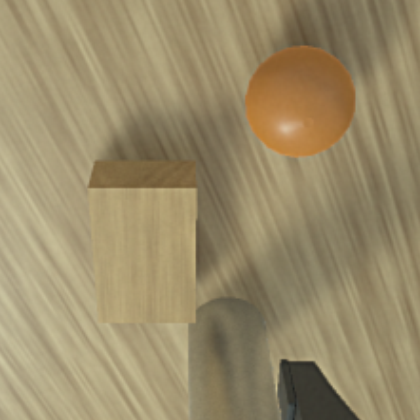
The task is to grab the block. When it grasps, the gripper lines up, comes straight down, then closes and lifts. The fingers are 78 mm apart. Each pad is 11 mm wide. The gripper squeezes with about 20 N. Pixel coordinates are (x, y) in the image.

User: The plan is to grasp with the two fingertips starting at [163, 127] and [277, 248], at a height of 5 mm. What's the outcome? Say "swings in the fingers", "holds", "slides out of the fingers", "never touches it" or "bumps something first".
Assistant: slides out of the fingers
